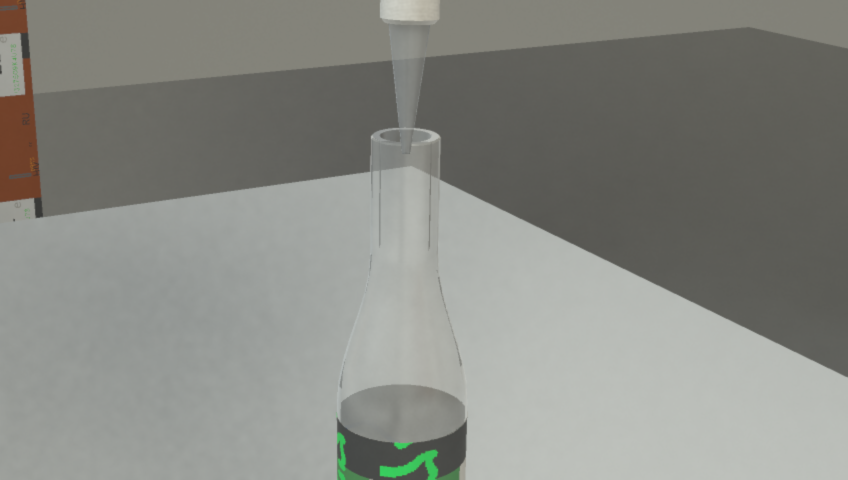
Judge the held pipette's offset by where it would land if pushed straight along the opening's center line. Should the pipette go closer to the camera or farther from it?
Farther
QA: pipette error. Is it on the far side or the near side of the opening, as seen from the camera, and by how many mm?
Near side, 26.3 mm
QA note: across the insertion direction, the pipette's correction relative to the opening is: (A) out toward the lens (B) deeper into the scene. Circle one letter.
B
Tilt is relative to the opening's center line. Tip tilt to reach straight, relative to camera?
4° away from the camera.
